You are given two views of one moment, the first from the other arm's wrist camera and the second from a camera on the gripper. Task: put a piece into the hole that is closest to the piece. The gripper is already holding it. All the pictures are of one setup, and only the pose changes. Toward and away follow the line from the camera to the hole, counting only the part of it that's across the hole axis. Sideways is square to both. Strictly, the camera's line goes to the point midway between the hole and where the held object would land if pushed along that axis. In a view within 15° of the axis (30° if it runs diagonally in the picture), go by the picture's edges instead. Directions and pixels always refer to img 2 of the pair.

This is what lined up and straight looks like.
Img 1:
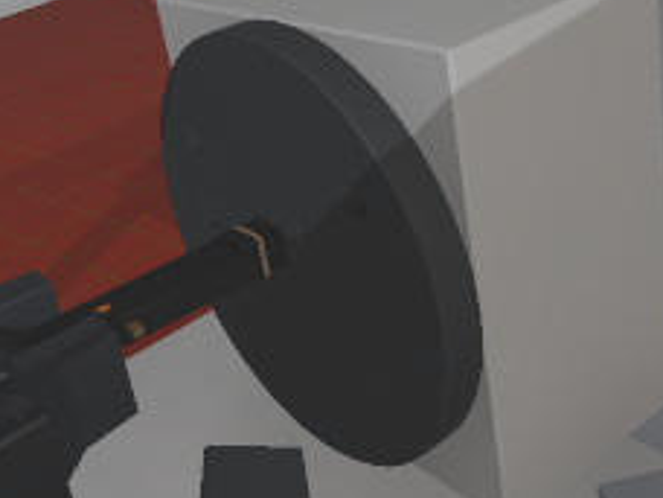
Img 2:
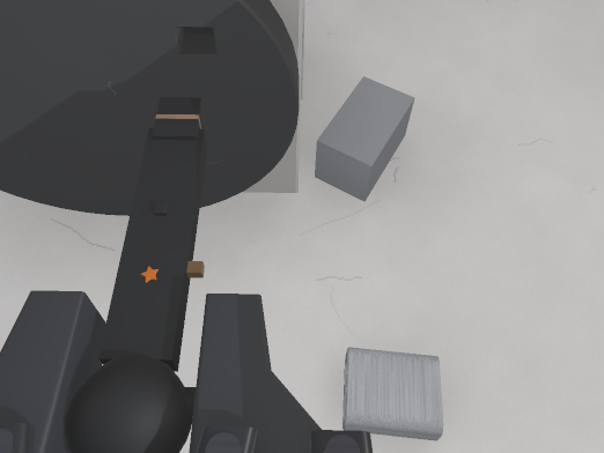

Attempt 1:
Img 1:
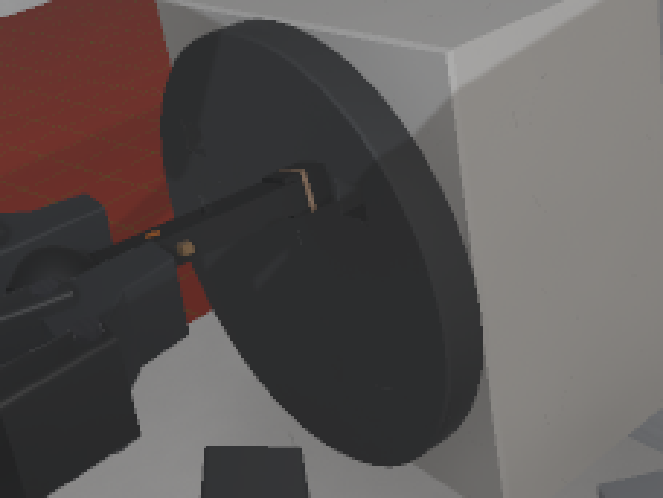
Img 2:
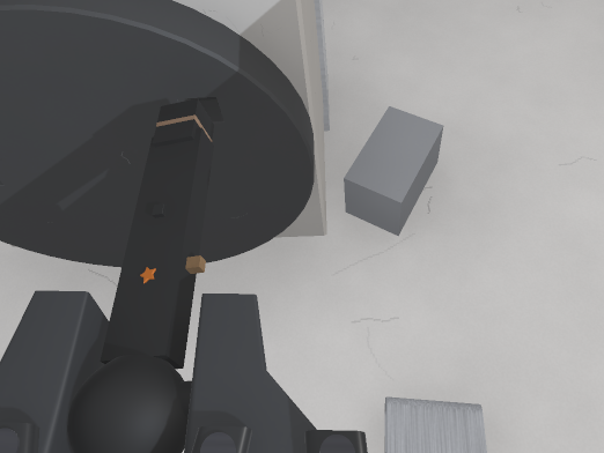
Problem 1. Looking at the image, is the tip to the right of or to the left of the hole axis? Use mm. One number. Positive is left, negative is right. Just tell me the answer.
+3

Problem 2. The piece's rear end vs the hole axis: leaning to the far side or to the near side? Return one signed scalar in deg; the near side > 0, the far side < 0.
+2
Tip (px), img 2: (188, 114)
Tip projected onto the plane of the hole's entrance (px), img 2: (192, 88)

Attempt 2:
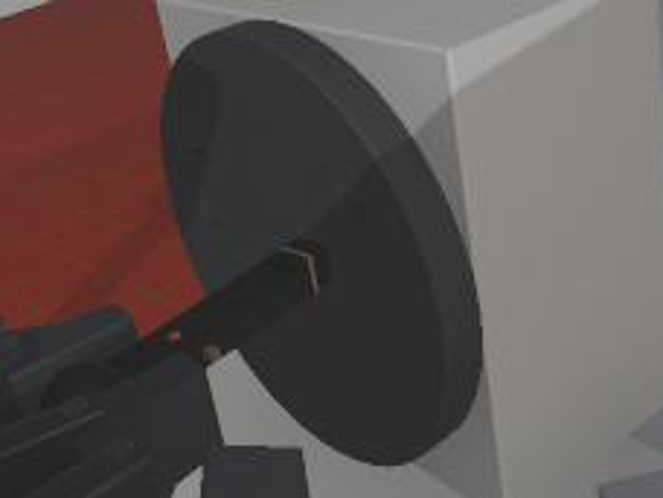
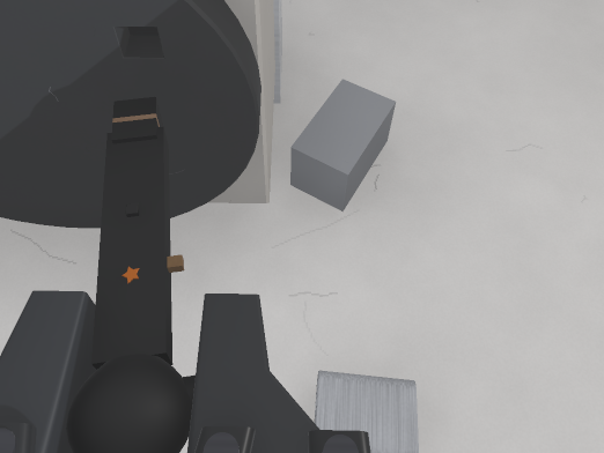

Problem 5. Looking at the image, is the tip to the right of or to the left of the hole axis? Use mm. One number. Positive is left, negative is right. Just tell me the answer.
-3

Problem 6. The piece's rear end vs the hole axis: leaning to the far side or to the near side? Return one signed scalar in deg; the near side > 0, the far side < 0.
+3
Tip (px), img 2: (139, 111)
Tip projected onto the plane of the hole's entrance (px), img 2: (149, 70)

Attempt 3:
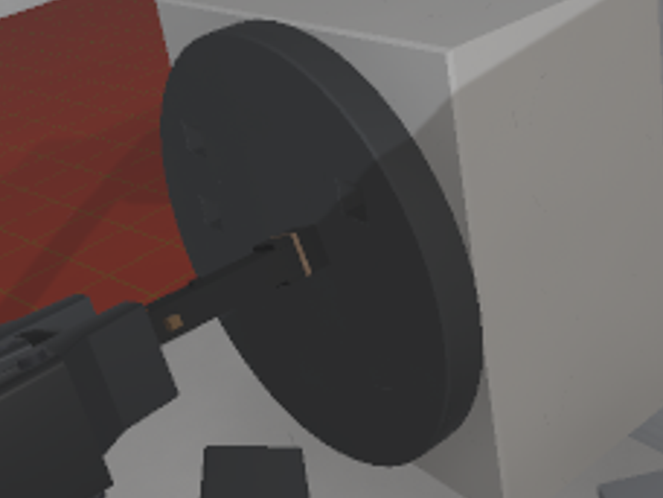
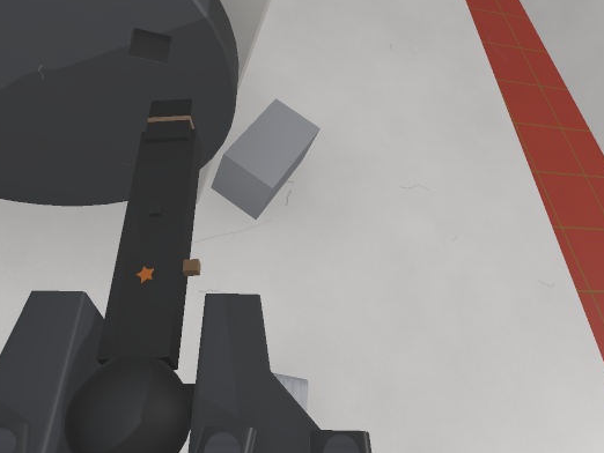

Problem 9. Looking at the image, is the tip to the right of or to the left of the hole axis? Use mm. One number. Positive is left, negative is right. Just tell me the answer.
-9

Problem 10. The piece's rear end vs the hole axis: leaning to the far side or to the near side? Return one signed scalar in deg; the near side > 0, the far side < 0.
+1
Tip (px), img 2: (176, 112)
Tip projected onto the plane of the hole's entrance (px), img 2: (187, 54)

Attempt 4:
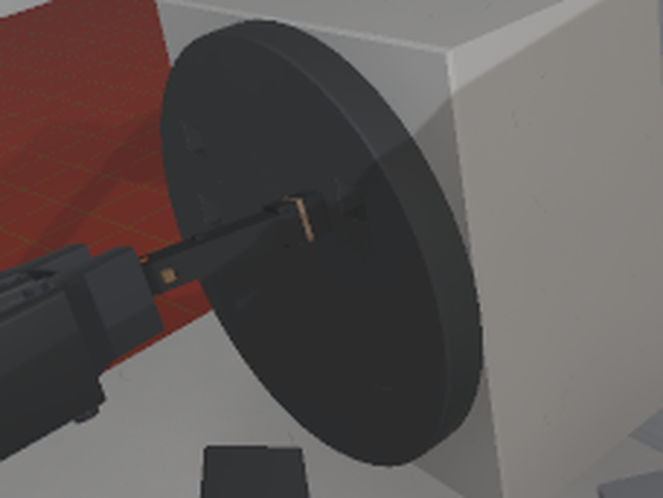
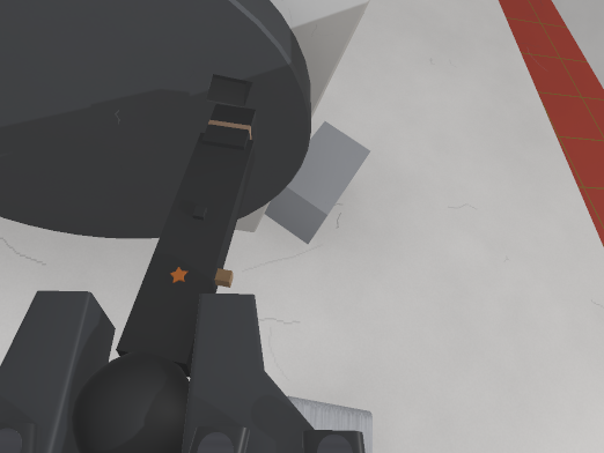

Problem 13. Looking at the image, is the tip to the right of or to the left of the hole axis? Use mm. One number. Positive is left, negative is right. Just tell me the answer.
-3

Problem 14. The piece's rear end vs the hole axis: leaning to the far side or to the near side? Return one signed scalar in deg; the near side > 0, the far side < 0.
+1
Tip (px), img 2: (237, 119)
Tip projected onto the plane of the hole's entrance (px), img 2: (240, 85)
